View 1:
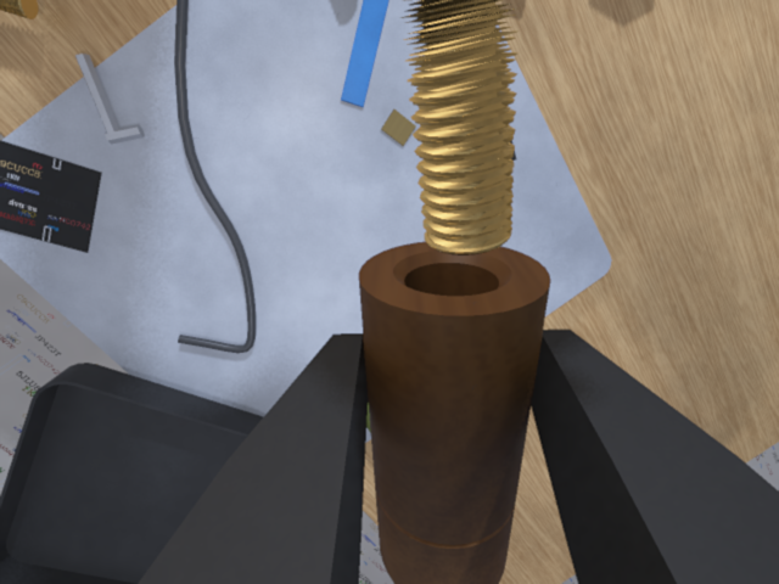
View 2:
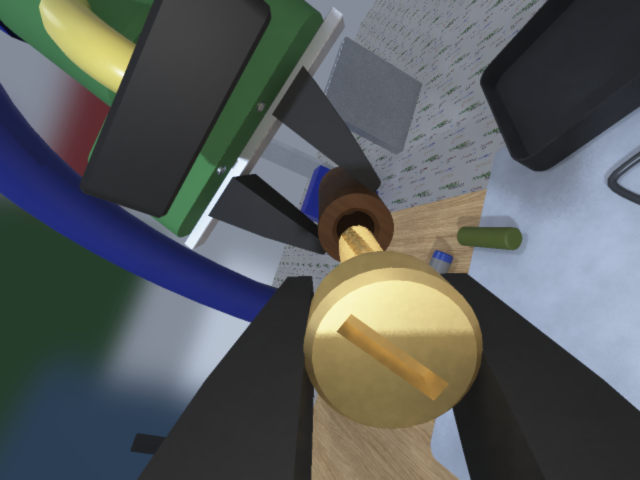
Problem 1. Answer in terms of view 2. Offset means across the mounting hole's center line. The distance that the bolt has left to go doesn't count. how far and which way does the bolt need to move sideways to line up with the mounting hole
1 mm right

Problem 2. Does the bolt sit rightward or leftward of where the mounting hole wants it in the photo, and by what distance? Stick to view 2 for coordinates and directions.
Leftward, 1 mm

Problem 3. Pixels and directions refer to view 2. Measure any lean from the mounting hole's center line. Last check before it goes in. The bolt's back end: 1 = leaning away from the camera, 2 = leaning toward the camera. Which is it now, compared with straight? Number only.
2

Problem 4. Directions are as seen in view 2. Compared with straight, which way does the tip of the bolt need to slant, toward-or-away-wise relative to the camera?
Toward the camera

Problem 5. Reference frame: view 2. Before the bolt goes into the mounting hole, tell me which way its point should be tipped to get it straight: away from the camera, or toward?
Toward

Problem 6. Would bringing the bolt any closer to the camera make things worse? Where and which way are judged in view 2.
No
